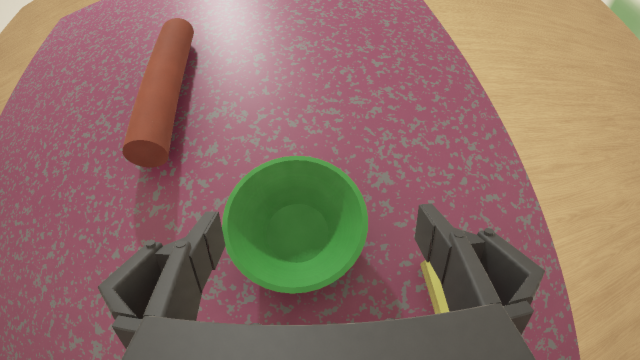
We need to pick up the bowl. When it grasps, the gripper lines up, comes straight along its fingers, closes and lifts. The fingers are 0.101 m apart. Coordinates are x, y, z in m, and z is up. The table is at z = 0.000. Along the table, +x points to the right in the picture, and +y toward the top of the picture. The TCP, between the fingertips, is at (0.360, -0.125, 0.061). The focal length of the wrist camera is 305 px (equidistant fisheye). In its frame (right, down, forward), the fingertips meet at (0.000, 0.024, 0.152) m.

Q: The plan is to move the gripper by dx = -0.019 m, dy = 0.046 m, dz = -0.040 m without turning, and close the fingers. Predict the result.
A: It's held firmly, and lifts cleanly.

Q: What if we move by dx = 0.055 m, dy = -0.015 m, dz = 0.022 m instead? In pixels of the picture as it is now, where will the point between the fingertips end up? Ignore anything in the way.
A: (443, 240)

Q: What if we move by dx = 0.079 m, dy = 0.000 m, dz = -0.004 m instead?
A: (462, 225)

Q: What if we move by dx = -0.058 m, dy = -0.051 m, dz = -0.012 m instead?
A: (208, 323)

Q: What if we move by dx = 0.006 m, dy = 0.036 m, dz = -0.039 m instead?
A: (329, 194)
